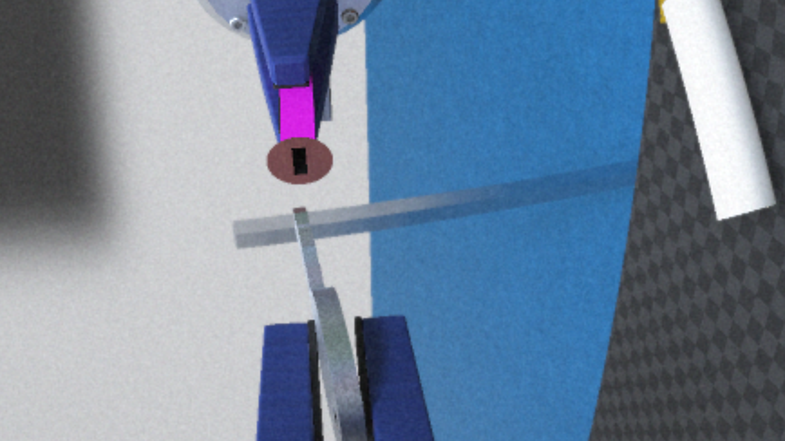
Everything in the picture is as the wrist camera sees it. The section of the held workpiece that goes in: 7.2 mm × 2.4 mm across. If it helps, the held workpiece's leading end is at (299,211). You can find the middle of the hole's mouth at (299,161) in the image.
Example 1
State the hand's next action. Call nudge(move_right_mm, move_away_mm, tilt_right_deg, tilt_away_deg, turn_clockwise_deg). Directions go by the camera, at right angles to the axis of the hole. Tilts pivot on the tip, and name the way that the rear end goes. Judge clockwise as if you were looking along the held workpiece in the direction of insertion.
nudge(0.5, -1.5, -7, 7, 0)
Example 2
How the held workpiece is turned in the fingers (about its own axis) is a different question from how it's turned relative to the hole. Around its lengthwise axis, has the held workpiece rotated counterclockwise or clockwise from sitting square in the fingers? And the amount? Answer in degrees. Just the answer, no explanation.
0°
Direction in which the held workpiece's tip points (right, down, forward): [-0.20, -0.47, 0.86]
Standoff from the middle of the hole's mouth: 12.0 mm
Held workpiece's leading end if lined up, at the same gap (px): (301,206)
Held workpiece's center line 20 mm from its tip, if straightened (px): (302,298)
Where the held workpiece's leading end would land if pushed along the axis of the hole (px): (297,166)
